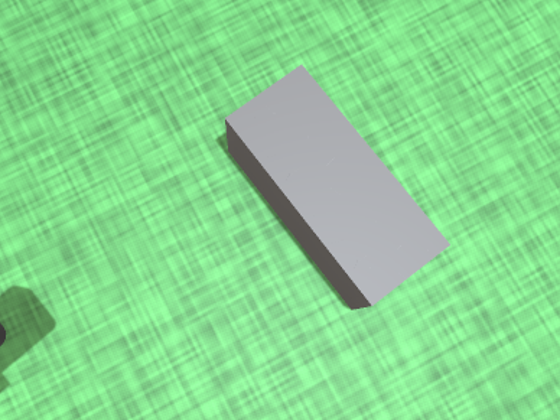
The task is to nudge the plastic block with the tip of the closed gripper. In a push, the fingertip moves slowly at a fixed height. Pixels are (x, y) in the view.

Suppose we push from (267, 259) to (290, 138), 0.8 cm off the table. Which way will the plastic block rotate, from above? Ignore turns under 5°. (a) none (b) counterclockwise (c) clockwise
c
